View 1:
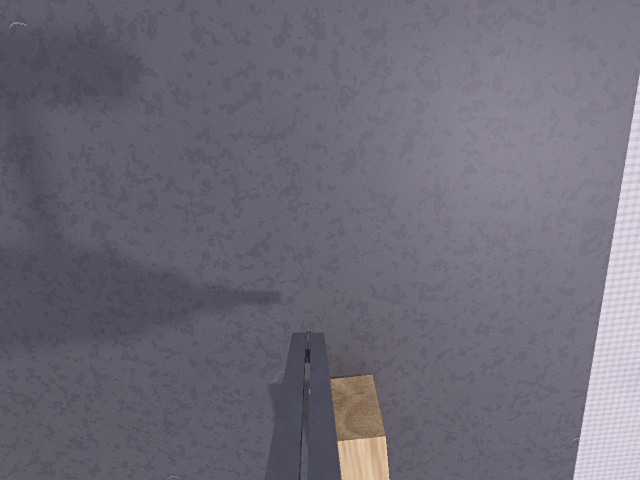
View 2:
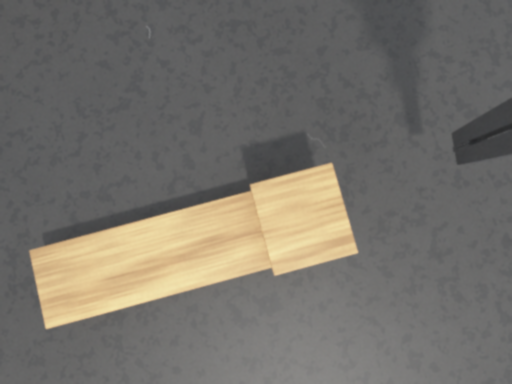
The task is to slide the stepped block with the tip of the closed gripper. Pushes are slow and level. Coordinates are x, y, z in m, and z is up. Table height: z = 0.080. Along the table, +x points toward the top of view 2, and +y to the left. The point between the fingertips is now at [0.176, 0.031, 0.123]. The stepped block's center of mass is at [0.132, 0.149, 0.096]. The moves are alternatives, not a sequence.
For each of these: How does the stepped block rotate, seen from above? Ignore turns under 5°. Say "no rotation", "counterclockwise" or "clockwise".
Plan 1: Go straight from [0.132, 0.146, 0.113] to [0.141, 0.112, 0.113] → no rotation
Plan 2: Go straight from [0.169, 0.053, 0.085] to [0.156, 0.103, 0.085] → no rotation
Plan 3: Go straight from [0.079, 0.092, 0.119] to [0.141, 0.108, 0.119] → counterclockwise
